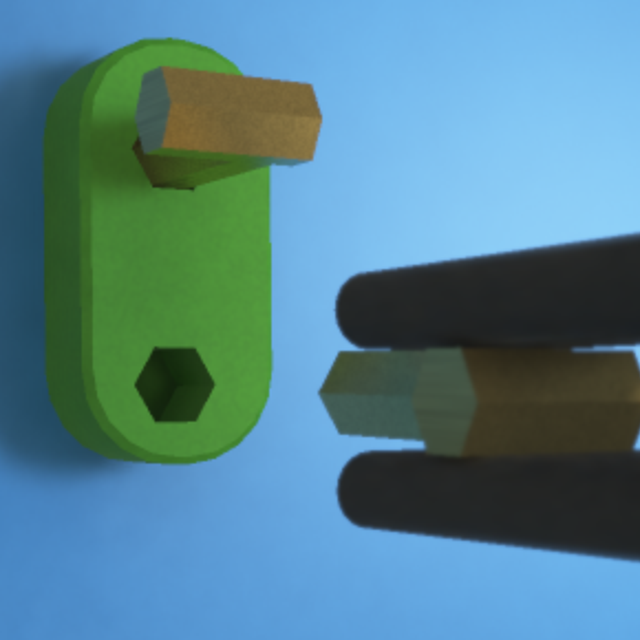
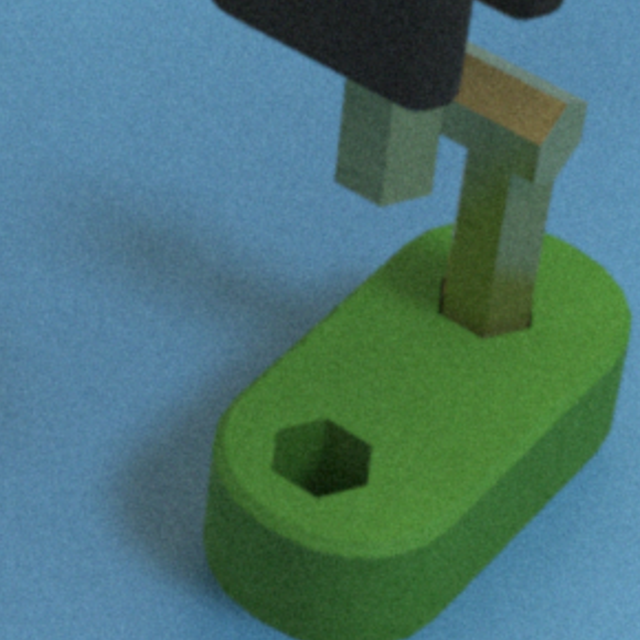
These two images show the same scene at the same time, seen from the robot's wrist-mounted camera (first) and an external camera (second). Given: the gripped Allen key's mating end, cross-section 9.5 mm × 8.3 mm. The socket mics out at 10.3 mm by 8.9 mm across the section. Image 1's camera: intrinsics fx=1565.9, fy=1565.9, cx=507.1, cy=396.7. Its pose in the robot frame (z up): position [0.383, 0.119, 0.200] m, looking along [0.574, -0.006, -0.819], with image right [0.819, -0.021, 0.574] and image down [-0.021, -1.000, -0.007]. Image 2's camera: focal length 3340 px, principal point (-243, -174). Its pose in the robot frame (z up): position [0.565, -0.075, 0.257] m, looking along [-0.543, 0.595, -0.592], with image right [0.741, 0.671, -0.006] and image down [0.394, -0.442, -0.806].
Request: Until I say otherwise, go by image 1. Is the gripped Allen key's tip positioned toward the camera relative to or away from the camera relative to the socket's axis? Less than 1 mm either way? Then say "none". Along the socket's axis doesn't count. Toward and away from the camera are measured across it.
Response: Away
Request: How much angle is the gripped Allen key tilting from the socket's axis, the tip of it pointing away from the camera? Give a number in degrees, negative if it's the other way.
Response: 0
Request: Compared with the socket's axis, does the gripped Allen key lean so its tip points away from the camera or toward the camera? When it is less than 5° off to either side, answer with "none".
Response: none
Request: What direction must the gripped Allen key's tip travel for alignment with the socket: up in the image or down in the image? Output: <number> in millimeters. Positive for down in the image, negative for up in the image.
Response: -1.4
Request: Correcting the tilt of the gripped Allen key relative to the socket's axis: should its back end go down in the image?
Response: No
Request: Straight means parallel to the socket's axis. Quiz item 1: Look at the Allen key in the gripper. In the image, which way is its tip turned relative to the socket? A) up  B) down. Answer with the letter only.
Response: A
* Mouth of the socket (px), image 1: (175, 384)
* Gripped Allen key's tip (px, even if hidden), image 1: (357, 392)
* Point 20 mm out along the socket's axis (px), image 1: (249, 382)
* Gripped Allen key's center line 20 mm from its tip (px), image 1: (467, 396)
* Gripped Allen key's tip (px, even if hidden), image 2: (384, 174)
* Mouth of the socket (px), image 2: (321, 457)
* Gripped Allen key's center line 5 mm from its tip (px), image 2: (389, 131)
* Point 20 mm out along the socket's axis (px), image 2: (342, 303)
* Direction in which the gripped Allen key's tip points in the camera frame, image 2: [0.02, 0.79, 0.61]
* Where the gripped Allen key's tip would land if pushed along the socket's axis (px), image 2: (340, 482)
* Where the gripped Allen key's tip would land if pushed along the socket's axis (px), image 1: (199, 395)
